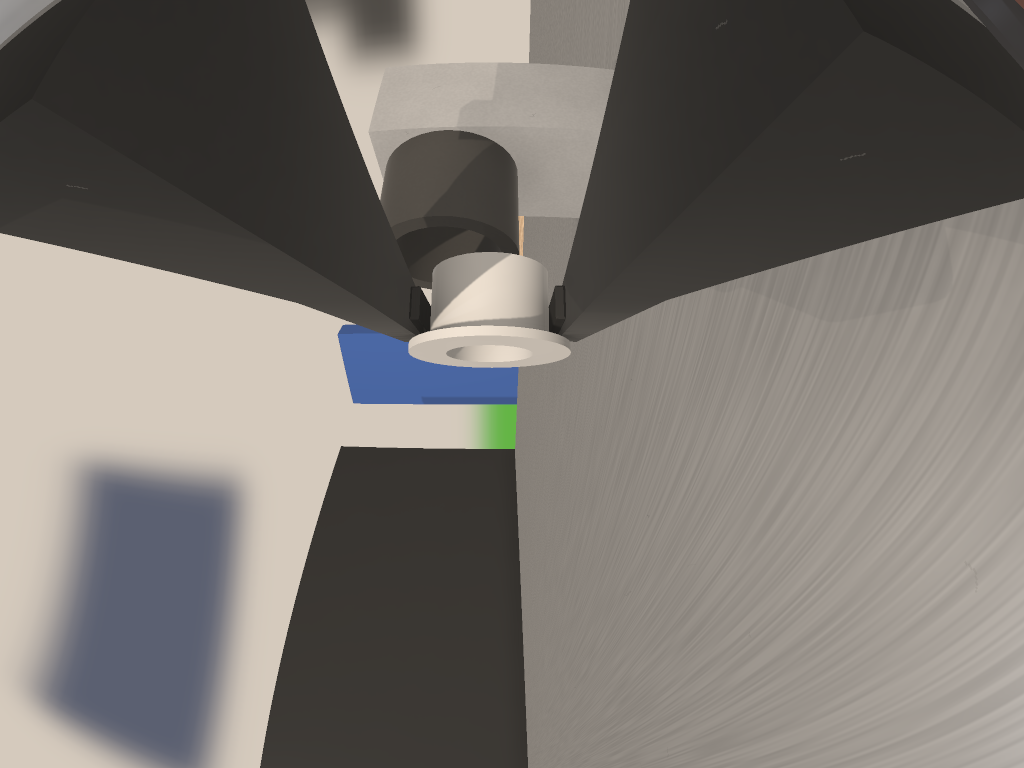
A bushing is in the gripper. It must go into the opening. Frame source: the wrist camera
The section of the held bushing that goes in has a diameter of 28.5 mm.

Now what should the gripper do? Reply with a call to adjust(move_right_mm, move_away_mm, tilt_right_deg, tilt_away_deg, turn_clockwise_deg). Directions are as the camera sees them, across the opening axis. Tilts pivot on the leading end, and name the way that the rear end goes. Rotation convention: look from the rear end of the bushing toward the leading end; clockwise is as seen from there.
adjust(-11.4, 2.4, 0, -7, 0)
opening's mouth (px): (445, 258)
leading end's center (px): (490, 275)
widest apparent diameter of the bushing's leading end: 115 px
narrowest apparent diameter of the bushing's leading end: 41 px
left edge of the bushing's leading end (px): (432, 274)
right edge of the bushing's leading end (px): (546, 277)
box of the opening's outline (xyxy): [389, 226, 502, 283]
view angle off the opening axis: 60 deg
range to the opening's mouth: 11.9 cm
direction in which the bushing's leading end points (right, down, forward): [0.00, -0.99, 0.13]
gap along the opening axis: 5.9 mm
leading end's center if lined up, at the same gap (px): (444, 278)
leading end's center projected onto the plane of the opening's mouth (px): (490, 254)
